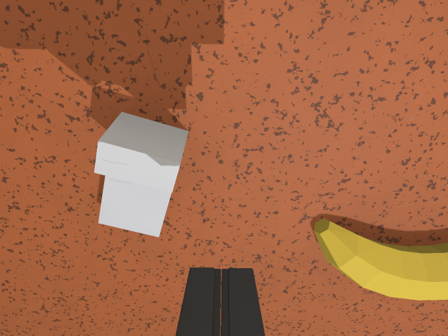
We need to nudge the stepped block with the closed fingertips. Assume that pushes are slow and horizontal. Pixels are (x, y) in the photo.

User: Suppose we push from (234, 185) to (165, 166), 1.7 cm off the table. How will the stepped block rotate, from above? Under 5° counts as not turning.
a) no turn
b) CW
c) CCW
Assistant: c
